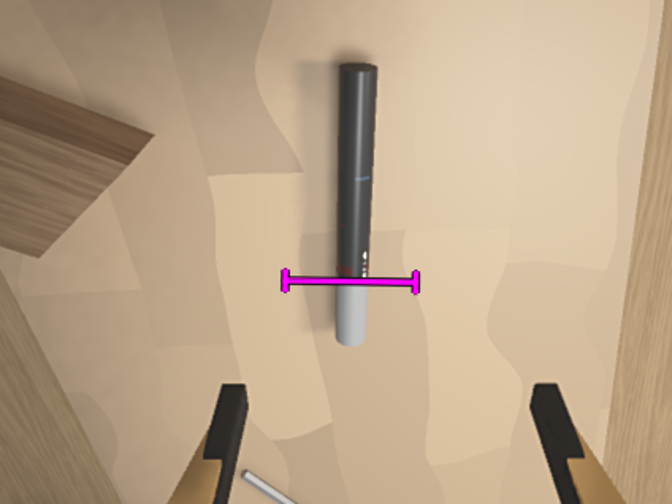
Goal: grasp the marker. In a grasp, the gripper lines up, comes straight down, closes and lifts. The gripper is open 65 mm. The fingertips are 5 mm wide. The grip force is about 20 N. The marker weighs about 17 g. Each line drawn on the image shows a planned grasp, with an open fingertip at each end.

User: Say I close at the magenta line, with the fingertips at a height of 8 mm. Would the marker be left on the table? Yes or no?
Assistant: No
